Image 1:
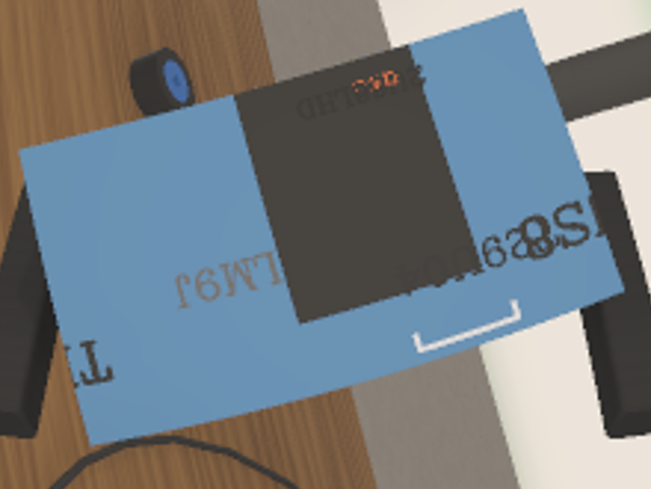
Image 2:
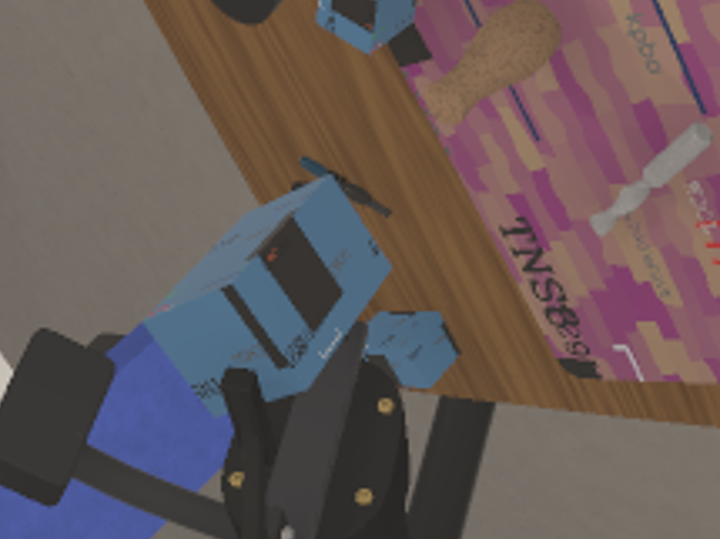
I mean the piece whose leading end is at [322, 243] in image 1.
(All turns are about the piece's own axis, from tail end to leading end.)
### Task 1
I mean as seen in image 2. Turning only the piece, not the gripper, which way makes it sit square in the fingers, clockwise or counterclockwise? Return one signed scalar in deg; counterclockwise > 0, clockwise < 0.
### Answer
16
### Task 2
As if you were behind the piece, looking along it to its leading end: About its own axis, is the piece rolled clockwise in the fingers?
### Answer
No
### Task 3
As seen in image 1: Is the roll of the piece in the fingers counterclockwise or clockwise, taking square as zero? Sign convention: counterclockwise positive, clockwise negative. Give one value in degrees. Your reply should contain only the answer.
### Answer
16
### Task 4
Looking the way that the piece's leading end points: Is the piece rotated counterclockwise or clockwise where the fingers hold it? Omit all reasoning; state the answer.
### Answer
Counterclockwise
